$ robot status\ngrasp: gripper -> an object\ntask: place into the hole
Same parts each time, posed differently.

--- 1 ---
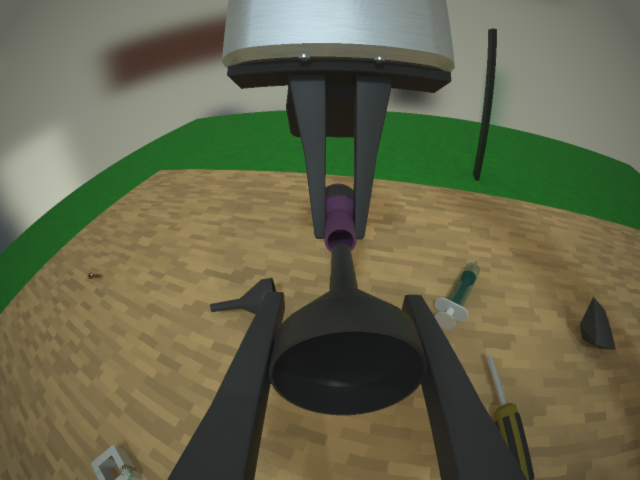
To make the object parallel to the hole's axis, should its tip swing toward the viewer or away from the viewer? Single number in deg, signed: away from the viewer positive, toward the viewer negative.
0
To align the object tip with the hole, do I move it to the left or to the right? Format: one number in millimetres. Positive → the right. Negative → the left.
0.0
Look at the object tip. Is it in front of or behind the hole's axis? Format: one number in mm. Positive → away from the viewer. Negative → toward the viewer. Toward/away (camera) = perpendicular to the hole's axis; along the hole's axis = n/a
0.0
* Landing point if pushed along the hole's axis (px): [340, 241]

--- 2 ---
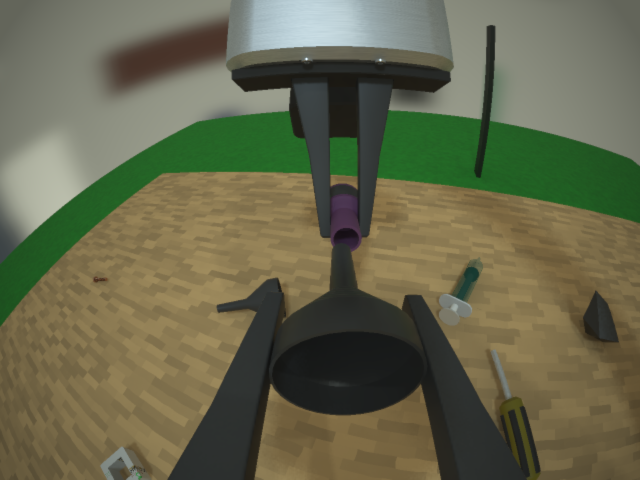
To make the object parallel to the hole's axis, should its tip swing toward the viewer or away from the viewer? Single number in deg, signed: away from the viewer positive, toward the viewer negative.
0
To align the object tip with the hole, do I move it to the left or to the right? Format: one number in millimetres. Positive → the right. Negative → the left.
2.6
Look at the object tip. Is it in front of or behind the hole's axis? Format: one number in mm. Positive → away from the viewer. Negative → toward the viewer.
-0.9
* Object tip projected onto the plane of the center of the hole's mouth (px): [340, 238]

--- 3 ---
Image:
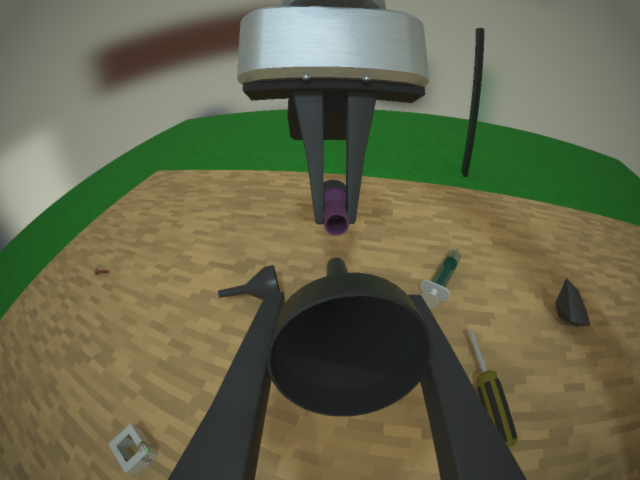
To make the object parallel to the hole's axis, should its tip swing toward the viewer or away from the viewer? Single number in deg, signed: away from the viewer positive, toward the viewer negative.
-12
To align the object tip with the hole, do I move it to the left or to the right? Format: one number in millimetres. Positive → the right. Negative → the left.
2.7
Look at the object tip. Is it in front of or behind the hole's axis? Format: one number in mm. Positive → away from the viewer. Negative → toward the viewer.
-0.4
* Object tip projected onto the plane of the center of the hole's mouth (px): [331, 224]
